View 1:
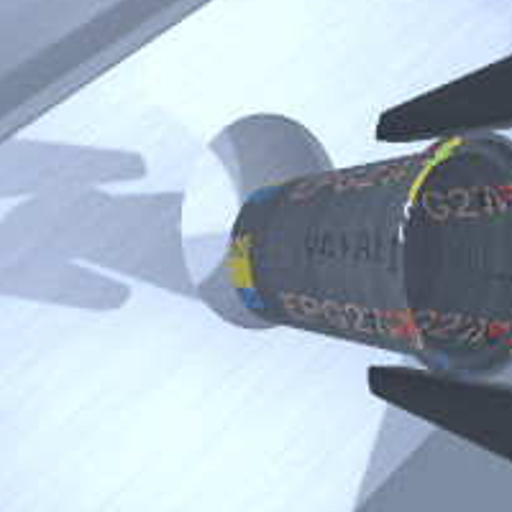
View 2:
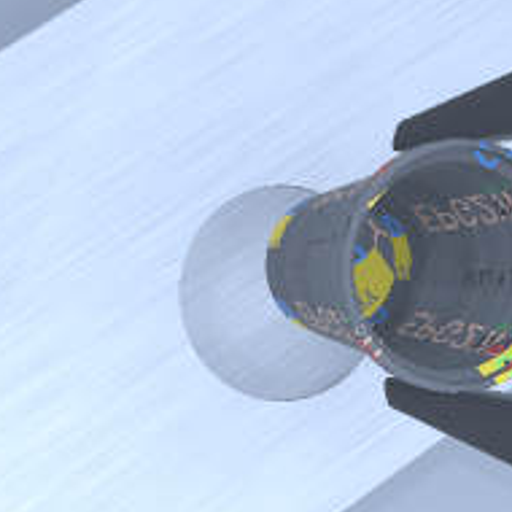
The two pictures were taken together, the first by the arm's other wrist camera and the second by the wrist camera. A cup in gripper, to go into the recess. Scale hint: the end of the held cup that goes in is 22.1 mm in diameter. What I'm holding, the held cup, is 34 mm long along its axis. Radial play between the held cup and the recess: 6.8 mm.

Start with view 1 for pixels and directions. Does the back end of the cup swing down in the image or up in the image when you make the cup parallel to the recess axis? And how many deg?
down, 2°

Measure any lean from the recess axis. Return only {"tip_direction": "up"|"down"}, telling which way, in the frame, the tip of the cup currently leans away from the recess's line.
{"tip_direction": "down"}

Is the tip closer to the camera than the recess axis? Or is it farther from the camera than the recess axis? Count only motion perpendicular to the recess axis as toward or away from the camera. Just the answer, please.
closer

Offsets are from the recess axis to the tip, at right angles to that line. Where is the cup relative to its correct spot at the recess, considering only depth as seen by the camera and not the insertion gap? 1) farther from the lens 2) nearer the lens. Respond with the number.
2

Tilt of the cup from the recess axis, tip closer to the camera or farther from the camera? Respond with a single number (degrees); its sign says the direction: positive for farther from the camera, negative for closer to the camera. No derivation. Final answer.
0

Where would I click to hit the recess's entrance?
(266, 222)

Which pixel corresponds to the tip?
(282, 252)

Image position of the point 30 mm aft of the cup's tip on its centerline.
(454, 255)

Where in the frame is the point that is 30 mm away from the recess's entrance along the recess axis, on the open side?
(423, 228)

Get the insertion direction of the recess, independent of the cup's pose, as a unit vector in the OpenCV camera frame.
[-0.49, -0.09, 0.87]

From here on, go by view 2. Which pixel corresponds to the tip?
(332, 264)

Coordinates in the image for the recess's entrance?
(283, 293)

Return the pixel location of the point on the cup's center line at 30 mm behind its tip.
(443, 266)

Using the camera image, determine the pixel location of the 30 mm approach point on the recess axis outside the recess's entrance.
(376, 292)

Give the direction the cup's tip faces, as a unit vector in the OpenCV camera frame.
[-0.15, -0.05, 0.99]

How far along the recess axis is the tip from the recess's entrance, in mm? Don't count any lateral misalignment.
8.4 mm

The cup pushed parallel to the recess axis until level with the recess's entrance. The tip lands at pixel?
(308, 265)

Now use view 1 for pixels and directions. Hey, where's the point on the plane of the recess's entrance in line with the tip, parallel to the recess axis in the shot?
(244, 250)
